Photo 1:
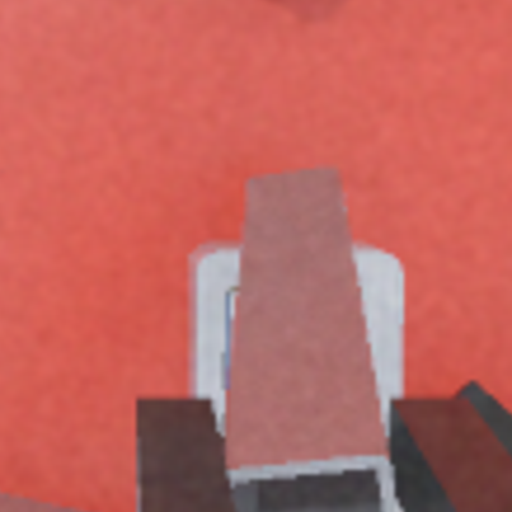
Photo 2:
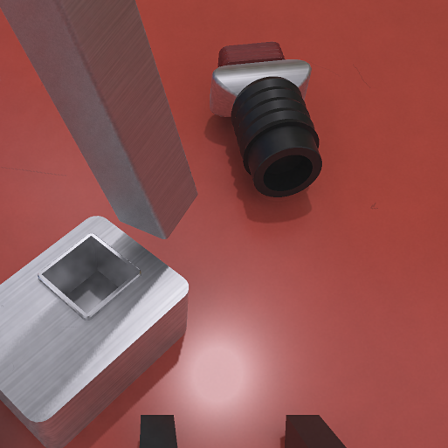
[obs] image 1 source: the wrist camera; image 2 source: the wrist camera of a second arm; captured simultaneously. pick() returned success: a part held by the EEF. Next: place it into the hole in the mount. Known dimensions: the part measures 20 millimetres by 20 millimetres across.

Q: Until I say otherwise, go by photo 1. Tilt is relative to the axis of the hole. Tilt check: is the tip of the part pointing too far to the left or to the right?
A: right
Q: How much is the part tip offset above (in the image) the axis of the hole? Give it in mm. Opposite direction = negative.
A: 29
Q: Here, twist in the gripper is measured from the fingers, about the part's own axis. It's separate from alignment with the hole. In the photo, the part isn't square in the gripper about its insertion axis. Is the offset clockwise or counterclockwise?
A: Counterclockwise
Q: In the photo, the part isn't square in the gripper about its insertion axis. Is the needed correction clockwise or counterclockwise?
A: Clockwise
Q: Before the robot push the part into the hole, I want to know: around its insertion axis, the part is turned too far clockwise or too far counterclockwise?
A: Too far counterclockwise
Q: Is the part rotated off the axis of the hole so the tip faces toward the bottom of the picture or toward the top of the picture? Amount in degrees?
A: 13° up
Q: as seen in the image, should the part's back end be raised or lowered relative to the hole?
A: it should be raised.
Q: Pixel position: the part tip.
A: [299, 215]
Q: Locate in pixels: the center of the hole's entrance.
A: [280, 344]
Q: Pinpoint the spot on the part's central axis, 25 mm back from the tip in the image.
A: [300, 252]
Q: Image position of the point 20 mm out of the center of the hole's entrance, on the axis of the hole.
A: [293, 360]
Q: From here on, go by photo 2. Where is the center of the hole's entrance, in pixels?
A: [89, 272]
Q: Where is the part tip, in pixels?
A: [157, 206]
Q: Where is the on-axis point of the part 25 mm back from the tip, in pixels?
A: [134, 153]
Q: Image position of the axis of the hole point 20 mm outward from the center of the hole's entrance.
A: [80, 233]
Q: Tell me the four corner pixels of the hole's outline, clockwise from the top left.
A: [41, 274], [91, 235], [136, 271], [86, 314]
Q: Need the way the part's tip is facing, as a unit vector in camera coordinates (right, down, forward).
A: [0.28, 0.44, 0.86]
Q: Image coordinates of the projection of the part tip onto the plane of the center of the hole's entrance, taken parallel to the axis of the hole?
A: [158, 225]
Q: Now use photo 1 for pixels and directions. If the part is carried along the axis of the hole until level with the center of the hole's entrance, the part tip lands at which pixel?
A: [292, 212]
